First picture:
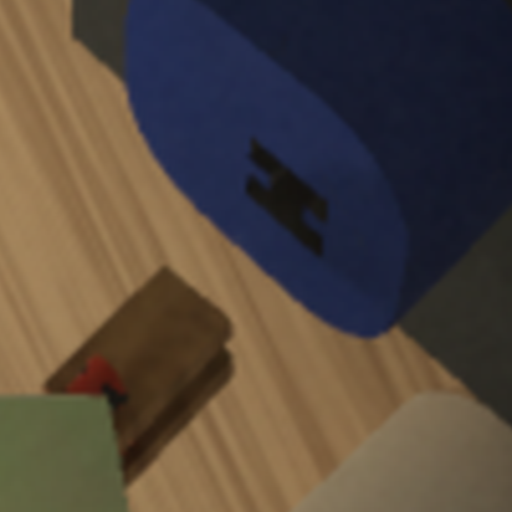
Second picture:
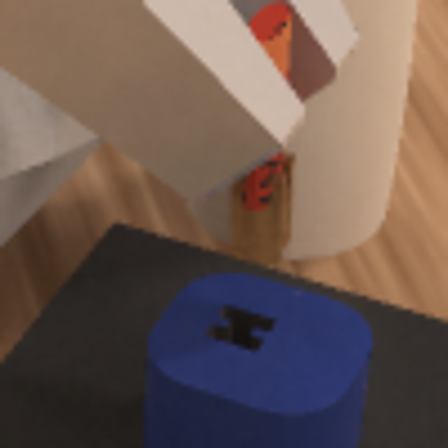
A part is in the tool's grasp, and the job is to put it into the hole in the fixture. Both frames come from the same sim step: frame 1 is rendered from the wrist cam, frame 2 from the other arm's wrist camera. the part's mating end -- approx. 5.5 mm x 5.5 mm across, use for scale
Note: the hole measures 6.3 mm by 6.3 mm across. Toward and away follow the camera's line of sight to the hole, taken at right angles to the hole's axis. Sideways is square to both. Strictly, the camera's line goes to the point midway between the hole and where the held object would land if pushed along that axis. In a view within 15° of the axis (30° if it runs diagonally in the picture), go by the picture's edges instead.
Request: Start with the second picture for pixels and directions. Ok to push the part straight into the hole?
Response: No. Swing the part's tail end 2.5 degrees right, pivoting on its leading end. Roll it 6.3 degrees clockwise, as seen from its tail end. Move the part 1.4 mm left and 4.5 mm to the near side. Then push it straight in.

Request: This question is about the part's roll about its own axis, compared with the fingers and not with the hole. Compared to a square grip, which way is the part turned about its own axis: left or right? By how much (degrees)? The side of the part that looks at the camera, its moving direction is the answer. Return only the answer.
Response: right, 6.3 degrees
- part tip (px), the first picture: (200, 317)
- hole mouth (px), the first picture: (285, 198)
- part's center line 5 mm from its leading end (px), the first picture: (148, 371)
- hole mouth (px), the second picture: (241, 328)
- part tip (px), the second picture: (260, 248)
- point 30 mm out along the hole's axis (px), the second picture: (260, 103)
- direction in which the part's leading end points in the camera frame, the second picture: [0.02, 0.79, 0.61]
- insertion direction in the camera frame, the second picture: [-0.02, 0.78, 0.63]
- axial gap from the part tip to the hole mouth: 8.0 mm
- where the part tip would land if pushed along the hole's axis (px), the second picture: (255, 304)
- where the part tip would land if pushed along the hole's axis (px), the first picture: (282, 241)

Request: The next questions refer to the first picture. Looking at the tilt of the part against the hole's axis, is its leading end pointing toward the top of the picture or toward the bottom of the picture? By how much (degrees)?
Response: up, 2.5 degrees

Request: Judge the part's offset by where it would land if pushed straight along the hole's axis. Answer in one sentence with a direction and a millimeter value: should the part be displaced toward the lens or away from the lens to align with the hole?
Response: It should be displaced 4.3 mm toward the lens.

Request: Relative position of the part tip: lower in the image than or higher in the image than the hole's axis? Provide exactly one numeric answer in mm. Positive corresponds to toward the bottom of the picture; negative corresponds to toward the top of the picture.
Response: 1.8
